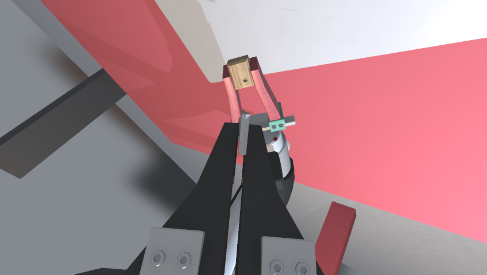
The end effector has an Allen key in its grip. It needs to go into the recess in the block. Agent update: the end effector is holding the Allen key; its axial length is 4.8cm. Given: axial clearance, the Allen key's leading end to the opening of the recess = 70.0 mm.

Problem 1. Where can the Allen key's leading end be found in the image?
(241,119)
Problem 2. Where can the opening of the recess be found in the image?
(245,80)
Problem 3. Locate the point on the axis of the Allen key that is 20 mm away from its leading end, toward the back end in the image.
(241,129)
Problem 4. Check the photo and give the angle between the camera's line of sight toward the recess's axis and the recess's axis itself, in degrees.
19 degrees
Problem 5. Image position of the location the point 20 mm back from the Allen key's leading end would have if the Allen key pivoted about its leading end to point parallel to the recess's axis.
(239,136)
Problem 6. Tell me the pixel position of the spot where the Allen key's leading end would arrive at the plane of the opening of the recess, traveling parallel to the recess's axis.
(245,81)
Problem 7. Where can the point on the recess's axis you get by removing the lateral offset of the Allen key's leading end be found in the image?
(240,116)
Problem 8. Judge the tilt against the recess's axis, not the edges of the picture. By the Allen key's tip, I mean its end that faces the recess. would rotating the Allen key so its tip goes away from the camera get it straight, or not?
no
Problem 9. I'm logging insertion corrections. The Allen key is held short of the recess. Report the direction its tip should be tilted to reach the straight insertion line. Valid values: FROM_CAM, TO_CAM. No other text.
TO_CAM
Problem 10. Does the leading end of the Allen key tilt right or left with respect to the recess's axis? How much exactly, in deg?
Left, 3 degrees
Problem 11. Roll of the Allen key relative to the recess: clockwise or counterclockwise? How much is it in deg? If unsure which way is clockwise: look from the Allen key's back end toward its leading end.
Hard to tell from this view: probably between 52 degrees clockwise and 5 degrees counterclockwise. I'd look again from closer, or from another side.
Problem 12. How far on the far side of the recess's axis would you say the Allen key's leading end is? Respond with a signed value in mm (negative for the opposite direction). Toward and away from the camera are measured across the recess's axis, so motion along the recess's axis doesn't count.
+1.5
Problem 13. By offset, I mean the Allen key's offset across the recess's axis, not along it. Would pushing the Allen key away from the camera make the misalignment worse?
Yes
